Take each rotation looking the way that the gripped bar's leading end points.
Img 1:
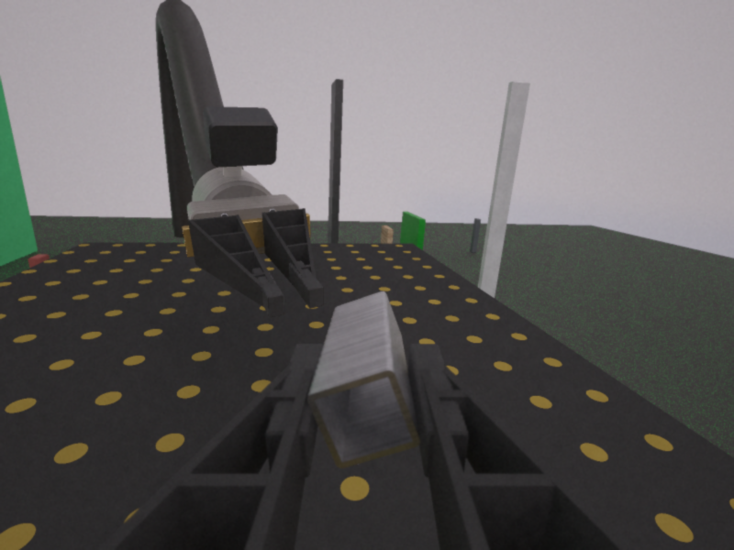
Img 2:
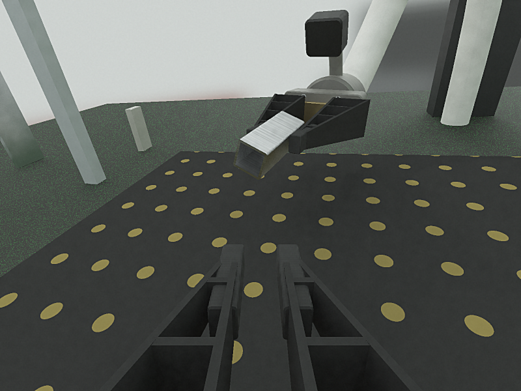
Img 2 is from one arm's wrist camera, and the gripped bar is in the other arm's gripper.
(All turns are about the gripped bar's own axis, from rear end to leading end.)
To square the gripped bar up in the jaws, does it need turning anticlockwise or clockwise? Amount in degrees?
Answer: Clockwise, 20°
